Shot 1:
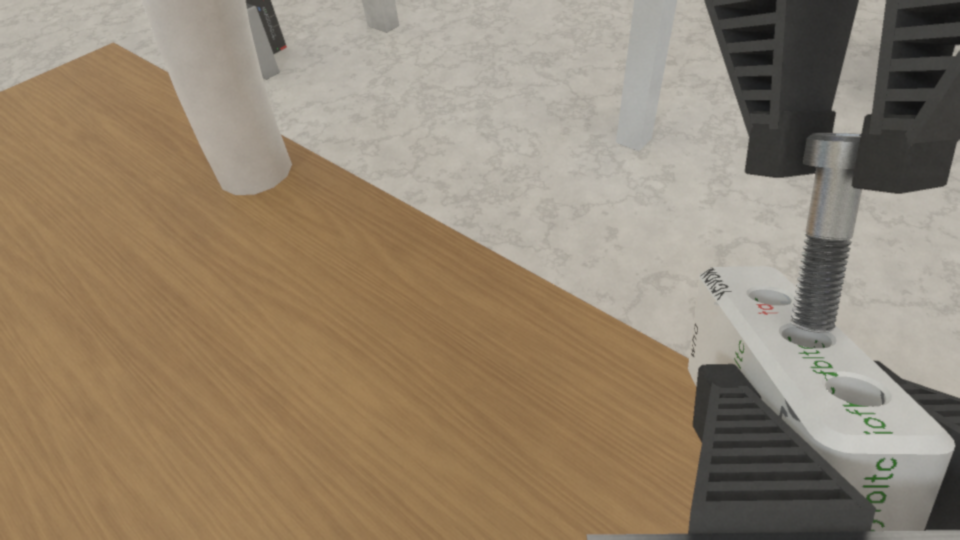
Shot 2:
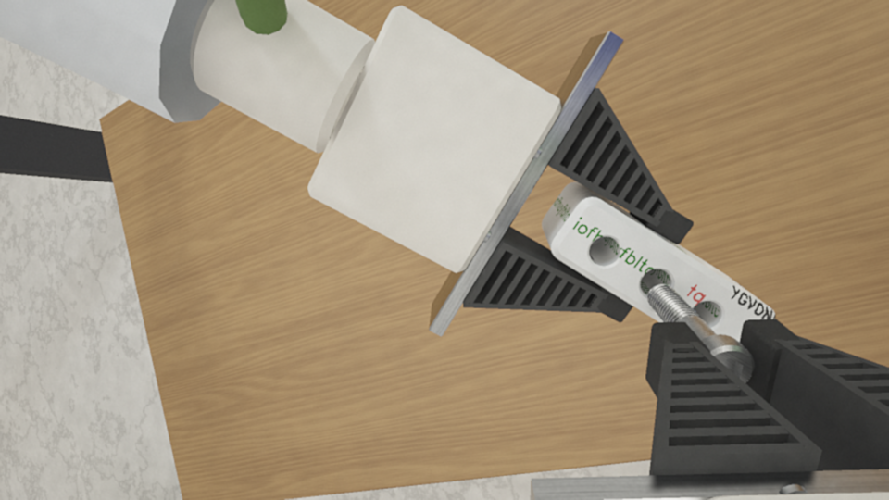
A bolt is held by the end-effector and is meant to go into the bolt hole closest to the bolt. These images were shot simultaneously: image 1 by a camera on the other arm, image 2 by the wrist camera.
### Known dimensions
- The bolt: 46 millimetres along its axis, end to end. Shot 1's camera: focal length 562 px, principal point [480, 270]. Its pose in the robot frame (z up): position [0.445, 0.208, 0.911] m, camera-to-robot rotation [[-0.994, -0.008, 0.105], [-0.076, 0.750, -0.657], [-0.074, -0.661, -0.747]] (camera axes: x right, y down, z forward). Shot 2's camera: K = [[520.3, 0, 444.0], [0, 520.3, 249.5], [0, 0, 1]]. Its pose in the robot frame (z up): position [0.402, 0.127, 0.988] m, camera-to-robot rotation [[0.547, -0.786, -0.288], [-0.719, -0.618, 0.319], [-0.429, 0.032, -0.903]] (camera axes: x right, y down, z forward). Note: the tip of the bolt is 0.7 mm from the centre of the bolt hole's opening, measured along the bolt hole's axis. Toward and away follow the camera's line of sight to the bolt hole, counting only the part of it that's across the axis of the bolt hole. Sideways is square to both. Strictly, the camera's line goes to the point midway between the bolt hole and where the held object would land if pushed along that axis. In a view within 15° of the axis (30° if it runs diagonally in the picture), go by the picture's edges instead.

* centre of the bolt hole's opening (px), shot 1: [807, 335]
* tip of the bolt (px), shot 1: [811, 325]
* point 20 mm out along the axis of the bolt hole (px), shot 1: [823, 259]
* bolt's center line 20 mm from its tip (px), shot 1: [826, 247]
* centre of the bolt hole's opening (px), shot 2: [656, 284]
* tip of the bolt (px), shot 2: [660, 295]
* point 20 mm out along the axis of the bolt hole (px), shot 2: [676, 306]
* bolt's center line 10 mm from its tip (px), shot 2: [672, 309]
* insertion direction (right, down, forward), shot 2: [0.08, -0.28, 0.96]
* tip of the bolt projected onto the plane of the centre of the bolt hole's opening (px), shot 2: [660, 295]
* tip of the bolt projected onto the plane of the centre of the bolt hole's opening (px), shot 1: [811, 327]
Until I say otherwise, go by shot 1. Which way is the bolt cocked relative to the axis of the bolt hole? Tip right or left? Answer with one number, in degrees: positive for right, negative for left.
+1
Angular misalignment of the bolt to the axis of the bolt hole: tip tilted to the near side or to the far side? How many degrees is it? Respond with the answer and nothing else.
6° to the near side
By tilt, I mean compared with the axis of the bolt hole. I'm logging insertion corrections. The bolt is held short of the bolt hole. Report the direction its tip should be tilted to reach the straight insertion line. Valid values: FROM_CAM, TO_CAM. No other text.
FROM_CAM
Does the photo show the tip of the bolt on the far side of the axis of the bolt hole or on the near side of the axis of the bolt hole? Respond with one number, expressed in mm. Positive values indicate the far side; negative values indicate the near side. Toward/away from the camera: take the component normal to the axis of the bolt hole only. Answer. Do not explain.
+4.4
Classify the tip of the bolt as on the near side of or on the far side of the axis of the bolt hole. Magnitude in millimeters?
4.4 mm to the far side
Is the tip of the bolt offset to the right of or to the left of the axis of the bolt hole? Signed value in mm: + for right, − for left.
+0.6
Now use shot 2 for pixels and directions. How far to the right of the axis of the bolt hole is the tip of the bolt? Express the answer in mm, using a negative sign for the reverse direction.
+1.7
